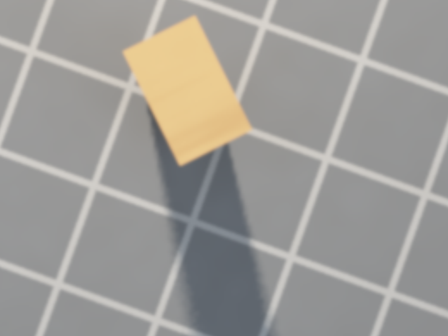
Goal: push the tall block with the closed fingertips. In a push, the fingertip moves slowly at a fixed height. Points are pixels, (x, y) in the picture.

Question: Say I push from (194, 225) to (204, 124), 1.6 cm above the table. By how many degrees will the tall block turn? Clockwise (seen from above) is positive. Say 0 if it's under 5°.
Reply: -14
